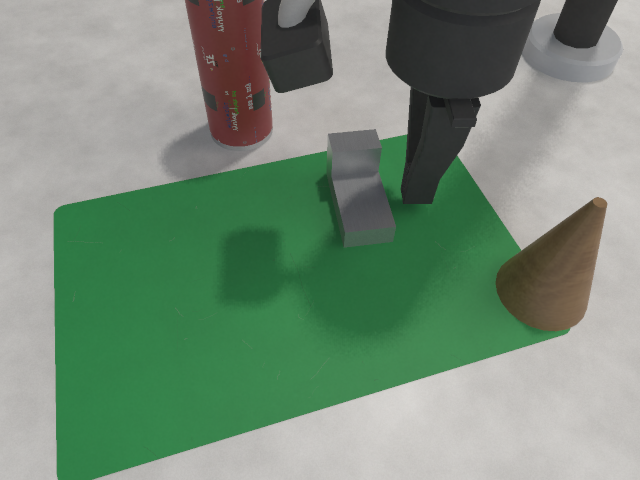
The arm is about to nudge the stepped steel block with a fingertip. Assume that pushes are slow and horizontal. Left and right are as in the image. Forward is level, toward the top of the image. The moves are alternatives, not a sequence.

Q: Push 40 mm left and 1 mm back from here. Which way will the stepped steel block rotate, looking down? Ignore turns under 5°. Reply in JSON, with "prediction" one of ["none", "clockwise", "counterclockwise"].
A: {"prediction": "clockwise"}

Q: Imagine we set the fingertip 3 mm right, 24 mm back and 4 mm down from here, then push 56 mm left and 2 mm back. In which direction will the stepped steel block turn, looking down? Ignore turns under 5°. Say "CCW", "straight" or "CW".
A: CW

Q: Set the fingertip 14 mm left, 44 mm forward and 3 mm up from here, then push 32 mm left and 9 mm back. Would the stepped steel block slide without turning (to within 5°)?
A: No

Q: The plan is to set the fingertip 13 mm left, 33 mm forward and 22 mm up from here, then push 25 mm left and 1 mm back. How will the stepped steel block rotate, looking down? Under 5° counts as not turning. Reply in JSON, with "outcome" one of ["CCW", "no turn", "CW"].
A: {"outcome": "CCW"}

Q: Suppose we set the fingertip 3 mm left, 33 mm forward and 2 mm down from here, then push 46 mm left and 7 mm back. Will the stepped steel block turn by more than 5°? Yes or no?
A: Yes

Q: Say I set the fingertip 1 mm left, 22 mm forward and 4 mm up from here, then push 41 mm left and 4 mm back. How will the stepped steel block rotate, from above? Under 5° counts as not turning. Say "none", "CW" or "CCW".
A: CCW

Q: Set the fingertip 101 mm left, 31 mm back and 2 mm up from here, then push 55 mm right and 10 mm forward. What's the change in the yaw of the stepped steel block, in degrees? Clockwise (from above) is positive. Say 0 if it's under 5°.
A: -29

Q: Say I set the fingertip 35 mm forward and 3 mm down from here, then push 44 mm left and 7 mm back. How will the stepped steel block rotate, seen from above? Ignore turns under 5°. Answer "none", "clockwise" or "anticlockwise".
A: anticlockwise

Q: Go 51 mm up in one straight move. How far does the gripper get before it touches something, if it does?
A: All the way

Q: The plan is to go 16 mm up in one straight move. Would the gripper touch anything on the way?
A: No.
